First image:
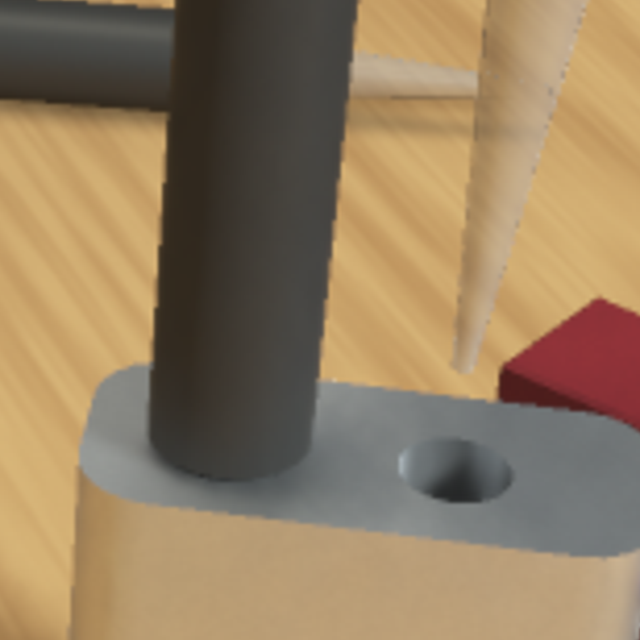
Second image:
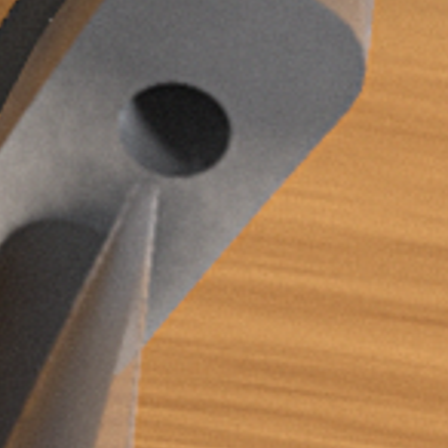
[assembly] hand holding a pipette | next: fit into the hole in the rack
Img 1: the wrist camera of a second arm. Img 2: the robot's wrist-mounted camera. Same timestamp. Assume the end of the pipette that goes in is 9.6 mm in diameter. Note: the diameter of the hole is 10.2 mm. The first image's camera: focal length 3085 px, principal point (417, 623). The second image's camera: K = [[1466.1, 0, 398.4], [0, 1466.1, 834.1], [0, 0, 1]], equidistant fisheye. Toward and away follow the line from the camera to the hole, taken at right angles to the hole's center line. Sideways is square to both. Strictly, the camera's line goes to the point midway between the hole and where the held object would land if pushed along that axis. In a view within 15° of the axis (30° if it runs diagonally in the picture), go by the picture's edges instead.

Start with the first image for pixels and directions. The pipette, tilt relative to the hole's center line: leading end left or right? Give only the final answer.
left

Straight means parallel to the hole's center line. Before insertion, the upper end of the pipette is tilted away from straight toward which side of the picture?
Right

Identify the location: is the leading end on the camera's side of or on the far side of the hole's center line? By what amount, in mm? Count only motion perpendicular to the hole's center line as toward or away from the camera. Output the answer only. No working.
0.6 mm to the far side

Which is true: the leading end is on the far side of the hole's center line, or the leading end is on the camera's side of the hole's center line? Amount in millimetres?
0.6 mm to the far side
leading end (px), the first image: (462, 367)
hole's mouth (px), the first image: (455, 470)
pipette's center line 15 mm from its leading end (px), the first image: (493, 214)
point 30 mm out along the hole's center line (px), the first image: (497, 165)
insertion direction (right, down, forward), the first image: [-0.11, 0.80, 0.59]
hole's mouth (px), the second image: (174, 130)
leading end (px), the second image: (146, 189)
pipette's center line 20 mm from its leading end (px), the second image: (107, 321)
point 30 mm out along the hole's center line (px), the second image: (114, 330)
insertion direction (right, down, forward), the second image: [0.03, -0.84, 0.55]
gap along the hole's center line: 10.0 mm
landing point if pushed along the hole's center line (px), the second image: (164, 131)
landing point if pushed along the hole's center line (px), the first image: (448, 465)
